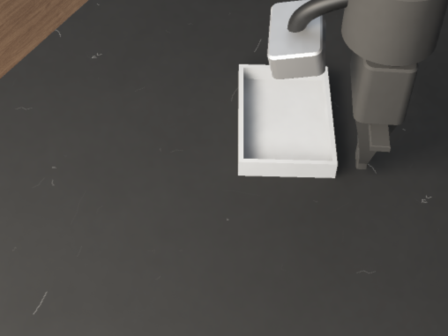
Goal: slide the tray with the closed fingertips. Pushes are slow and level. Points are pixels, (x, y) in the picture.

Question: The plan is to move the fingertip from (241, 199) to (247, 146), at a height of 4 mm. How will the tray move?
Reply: It slides, and turns clockwise by about 15° (seen from above).
